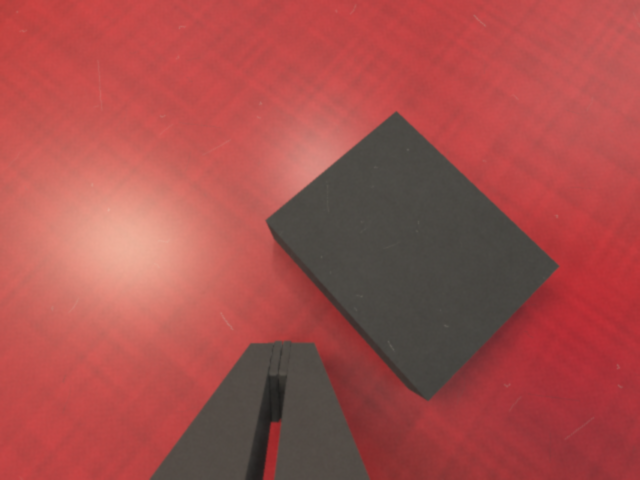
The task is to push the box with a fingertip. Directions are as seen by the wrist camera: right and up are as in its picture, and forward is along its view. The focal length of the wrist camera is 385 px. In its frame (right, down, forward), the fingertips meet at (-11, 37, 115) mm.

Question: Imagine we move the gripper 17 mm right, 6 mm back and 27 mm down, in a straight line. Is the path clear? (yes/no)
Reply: yes

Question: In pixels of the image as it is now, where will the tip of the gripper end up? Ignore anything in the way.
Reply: (342, 465)

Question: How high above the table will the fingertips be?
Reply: 16 mm

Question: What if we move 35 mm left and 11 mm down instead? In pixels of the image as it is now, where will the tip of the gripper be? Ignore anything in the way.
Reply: (165, 399)
